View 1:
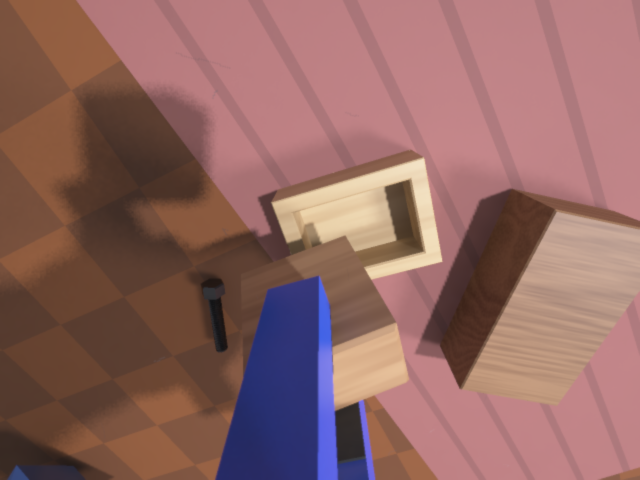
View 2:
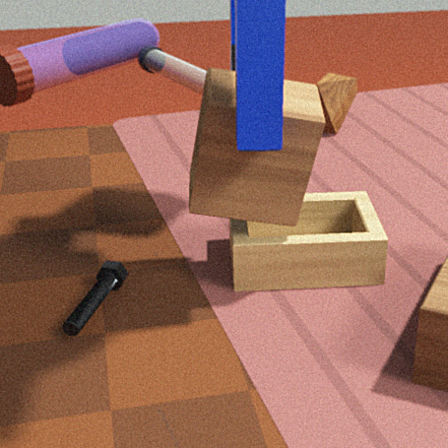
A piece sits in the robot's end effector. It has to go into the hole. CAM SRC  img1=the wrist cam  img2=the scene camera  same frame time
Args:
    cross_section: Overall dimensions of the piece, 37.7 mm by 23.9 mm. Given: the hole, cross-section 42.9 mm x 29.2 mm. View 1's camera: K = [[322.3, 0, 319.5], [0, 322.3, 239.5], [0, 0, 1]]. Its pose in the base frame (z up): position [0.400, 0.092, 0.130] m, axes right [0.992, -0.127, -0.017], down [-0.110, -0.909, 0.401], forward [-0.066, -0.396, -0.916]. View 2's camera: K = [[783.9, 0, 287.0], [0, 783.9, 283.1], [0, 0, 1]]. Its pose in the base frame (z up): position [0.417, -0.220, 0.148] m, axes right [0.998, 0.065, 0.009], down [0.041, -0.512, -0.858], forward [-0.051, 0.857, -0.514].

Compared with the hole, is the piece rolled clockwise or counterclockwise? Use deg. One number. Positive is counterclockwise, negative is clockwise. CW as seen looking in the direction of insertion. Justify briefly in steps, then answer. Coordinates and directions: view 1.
Across its leading end, its midline runs from (257, 295) to (348, 260)
Matched to the hole, that would run from (257, 295) to (348, 260)
So it's rolled about 0°
Final answer: 0

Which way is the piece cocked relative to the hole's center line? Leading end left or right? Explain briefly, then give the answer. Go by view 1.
Leading end at (303, 278)
30 mm back along its center line: (322, 341)
If it were straight, that would be at (296, 333)
The difference has a component of 24.6 px right
At about 3.56 px/mm, that's 24.6 / 3.56 = 6.9 mm
Its back end leans asin(6.9 / 30) = 13° that way, so its leading end points left
Final answer: left

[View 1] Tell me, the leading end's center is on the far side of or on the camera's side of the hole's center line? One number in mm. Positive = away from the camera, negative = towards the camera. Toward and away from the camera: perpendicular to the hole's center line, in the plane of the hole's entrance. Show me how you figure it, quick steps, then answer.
View 1: leading end at (303, 278), hole at (359, 233)
View 2: leading end at (241, 201), hole at (304, 216)
Let g be the gap along the axis, d the offset away from view 1's camera, and s the offset to the right in view 1
s ≈ -21.3 mm
In view 1 it looks 10.7 mm out along the axis: 0.39 g + 0.9 d + 0.21 s = 10.7
In view 2 it looks 4.6 mm out along the axis: 0.9 g - 0.44 d - 0.05 s = 4.6
Solving: g = 10.0 mm, d = 12.5 mm
Final answer: +12.5

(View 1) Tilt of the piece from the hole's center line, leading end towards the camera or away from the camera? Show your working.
If it were straight, the piece would be seen about 31° from end-on
It's seen about 38° from end-on
Its back end leans 38 - 31 = 7° away from the camera, so its leading end points towards the camera
Final answer: towards
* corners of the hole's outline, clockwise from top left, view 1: (292, 213), (409, 179), (424, 252), (316, 280)
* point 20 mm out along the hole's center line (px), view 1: (365, 257)
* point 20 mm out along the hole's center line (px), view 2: (305, 166)
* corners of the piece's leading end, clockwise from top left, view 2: (192, 178), (286, 191), (291, 226), (191, 213)
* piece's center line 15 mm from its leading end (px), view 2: (248, 166)
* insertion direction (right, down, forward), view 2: [-0.01, 0.86, 0.51]
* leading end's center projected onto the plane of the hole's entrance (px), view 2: (241, 226)
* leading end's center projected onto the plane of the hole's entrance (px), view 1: (305, 265)

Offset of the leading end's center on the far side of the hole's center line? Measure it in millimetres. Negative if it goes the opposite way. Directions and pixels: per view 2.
-8.9

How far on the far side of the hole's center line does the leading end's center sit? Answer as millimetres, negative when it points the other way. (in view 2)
-8.9
